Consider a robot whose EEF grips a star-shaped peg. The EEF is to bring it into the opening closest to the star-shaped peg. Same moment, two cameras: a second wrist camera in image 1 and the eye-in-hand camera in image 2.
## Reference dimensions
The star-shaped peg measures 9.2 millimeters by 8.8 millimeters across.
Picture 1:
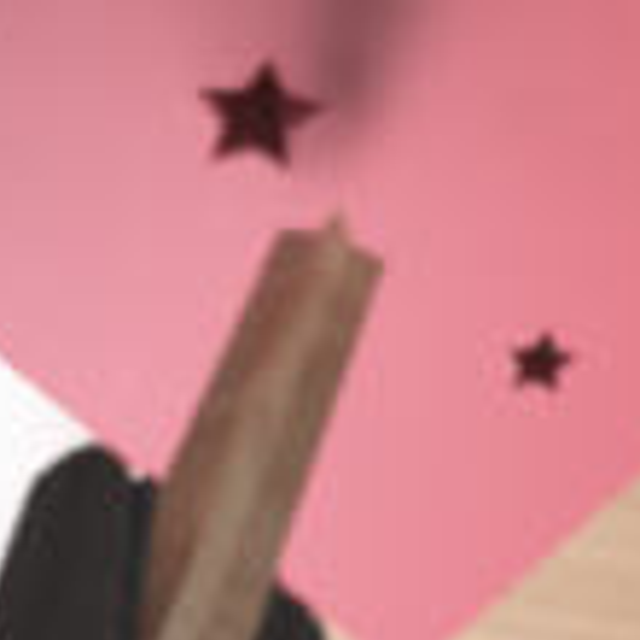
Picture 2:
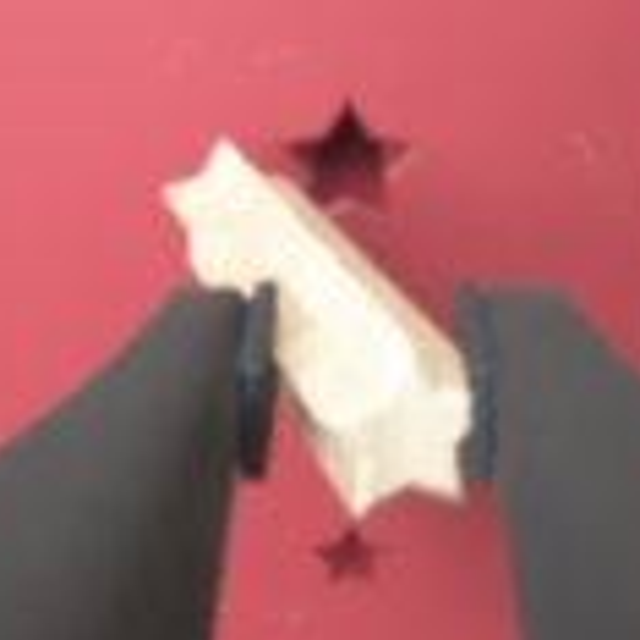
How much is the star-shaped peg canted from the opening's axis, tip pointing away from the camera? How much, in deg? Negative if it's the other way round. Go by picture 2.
12
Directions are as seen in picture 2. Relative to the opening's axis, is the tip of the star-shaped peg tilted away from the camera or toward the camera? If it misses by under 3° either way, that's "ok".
Away
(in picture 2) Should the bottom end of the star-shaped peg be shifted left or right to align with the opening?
Right
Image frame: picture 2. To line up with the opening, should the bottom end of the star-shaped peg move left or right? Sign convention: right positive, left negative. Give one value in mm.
9.2
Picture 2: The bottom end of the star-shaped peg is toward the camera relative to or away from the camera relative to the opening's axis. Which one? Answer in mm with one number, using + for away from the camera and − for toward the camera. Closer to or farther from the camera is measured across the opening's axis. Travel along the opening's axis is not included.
-0.1
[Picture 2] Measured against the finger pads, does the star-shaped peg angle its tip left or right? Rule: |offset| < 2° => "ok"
Left
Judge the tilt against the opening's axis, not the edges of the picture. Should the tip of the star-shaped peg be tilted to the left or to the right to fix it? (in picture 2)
The tip should be tilted to the right.
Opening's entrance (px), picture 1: (259, 116)
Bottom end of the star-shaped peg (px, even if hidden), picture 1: (331, 256)
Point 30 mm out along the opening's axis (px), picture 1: (274, 371)
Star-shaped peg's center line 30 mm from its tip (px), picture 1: (222, 524)
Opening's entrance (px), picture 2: (349, 167)
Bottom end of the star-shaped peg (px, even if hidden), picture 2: (225, 202)
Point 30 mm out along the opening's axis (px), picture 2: (345, 357)
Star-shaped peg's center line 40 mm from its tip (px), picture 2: (368, 383)
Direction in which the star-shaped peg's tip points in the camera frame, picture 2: [-0.26, -0.29, 0.92]
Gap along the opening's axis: 8.9 mm
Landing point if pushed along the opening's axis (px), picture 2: (233, 155)
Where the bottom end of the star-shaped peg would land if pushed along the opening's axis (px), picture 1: (323, 188)
